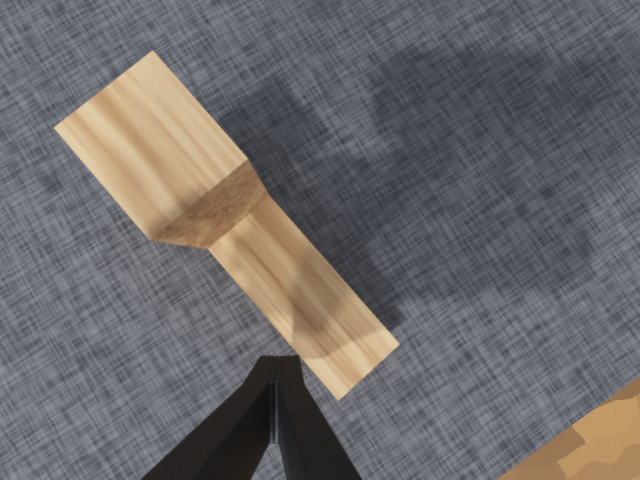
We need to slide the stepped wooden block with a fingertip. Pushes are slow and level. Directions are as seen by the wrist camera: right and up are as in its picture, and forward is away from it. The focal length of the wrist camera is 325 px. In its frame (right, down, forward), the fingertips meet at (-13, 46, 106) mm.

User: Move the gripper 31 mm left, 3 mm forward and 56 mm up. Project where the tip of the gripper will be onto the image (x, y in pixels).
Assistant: (189, 210)

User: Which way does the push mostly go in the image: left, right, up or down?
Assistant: up

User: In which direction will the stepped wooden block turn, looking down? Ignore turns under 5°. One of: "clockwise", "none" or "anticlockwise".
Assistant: clockwise

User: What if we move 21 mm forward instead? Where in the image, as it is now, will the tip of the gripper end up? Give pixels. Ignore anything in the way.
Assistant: (286, 358)
